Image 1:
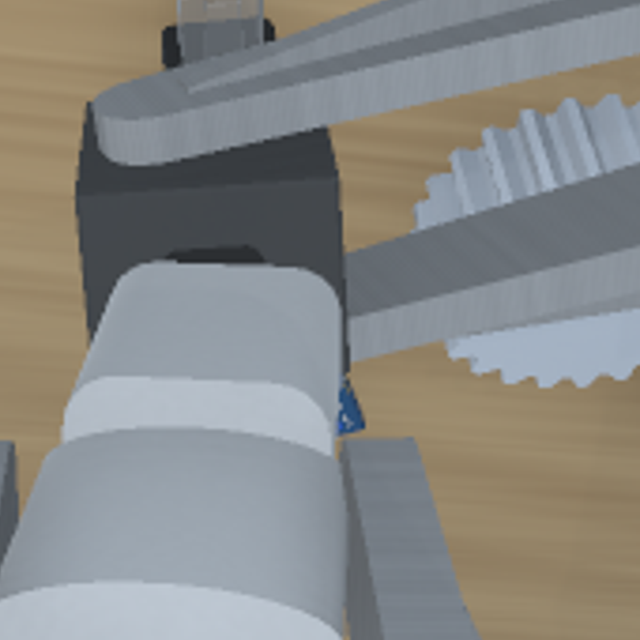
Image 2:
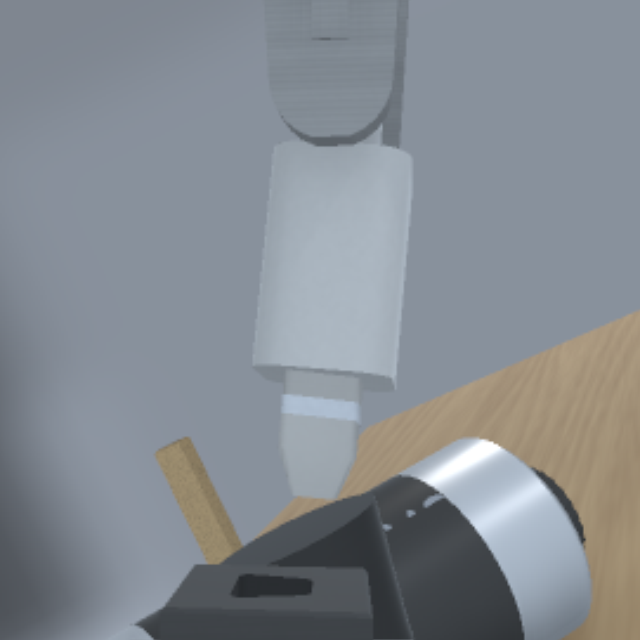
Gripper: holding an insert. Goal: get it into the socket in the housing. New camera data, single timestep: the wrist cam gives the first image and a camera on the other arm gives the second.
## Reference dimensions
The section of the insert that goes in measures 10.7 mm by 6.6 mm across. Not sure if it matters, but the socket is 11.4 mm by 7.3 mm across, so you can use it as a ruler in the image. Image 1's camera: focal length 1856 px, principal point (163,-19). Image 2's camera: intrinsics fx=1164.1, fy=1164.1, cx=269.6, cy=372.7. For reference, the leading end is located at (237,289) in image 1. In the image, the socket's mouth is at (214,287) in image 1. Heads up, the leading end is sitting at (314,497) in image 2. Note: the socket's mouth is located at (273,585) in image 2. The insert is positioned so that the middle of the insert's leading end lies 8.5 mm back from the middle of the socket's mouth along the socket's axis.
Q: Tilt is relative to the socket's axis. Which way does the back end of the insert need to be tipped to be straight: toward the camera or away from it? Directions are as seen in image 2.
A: The back end needs to be tipped toward the camera.
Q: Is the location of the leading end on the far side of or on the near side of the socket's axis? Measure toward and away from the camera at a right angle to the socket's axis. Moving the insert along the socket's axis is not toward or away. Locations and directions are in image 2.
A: Near side
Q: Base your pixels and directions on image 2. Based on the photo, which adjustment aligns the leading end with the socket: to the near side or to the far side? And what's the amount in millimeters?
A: 2.0 mm to the far side
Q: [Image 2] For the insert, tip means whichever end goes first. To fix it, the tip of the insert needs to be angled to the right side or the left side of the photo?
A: It needs to be angled to the right side.
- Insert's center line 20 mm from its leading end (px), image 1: (212,398)
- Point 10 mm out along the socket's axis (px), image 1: (217,343)
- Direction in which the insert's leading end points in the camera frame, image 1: [0.12, -0.21, 0.97]
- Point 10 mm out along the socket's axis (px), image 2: (274,478)
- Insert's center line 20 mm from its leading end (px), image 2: (335,282)
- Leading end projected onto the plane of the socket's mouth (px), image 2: (313,590)
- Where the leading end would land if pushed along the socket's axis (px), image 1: (233,244)
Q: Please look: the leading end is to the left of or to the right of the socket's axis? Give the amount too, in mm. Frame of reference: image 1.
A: 1.9 mm right
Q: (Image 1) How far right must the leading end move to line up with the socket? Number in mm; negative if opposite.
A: -1.9
